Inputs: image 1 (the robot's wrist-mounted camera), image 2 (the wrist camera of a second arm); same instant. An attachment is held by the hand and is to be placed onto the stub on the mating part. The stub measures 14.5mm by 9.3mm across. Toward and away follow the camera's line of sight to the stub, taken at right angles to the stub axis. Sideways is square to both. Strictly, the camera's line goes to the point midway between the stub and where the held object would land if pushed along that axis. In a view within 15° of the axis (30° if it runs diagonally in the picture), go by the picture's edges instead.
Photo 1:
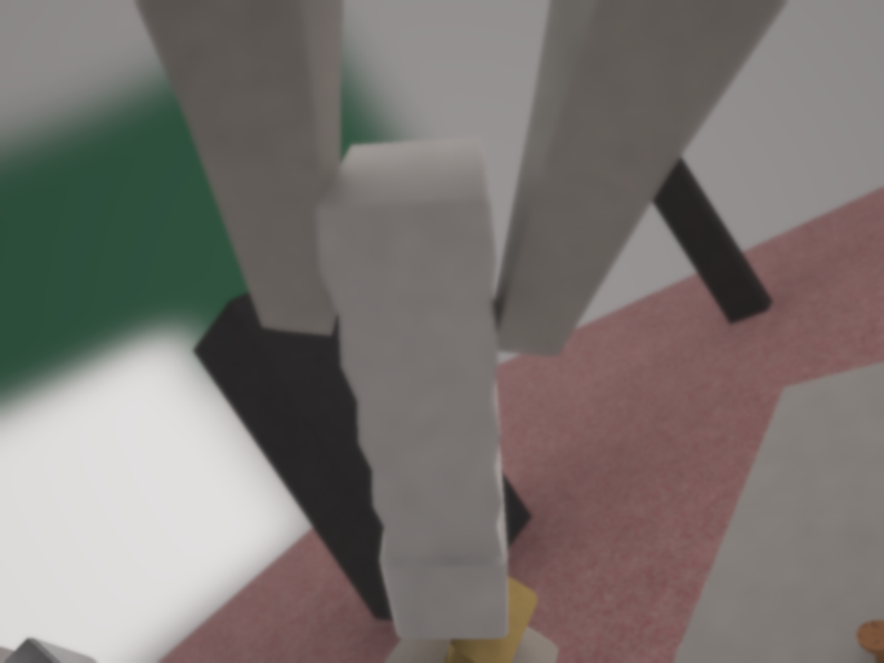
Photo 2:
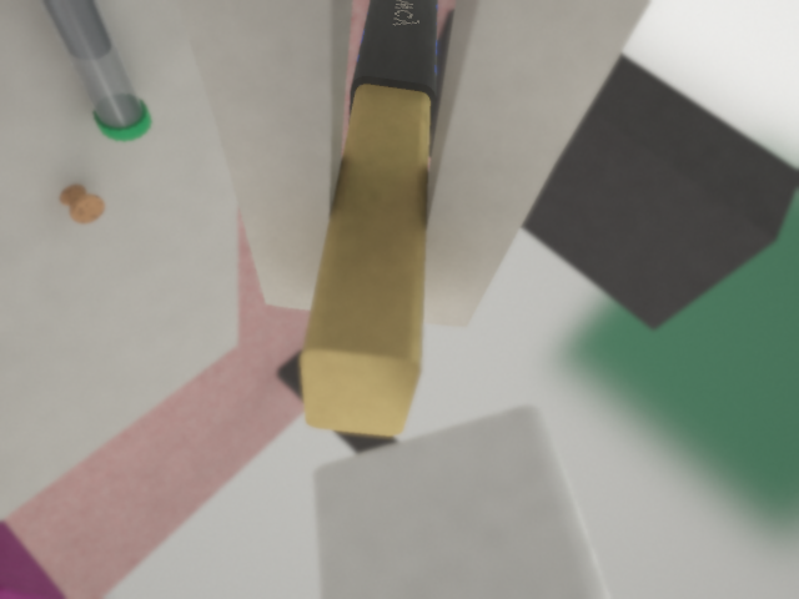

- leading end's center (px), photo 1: (453,570)
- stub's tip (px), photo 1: (495,618)
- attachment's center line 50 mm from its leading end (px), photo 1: (423,295)
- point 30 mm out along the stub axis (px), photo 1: (538,519)
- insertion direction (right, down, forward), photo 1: [-0.11, 0.74, 0.66]
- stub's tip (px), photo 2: (357,398)
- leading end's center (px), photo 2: (458,472)
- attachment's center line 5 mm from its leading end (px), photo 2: (473,538)
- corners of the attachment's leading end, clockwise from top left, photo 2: (305,468), (536,399), (566,475), (410,516)
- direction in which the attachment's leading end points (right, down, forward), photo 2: [-0.16, -0.80, 0.57]
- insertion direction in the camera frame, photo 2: [0.06, -0.79, 0.62]
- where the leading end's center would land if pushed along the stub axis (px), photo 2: (457,412)
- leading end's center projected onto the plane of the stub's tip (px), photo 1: (449,585)

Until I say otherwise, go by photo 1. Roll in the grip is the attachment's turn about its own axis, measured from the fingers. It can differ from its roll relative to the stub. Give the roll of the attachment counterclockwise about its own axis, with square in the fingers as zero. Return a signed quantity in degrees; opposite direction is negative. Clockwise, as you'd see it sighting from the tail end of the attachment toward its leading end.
-1

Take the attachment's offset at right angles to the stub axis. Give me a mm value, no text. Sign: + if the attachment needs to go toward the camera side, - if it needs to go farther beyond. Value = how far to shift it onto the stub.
2

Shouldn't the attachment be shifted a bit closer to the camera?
Yes

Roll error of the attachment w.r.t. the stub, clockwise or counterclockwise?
counterclockwise

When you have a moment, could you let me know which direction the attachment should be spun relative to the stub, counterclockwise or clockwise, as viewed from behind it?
Clockwise

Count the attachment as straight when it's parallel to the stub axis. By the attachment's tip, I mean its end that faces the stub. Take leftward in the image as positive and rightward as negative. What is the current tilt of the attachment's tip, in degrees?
-12°

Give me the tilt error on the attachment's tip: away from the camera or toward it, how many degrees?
Toward the camera, 3°

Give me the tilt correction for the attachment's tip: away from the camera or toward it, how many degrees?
Away from the camera, 3°
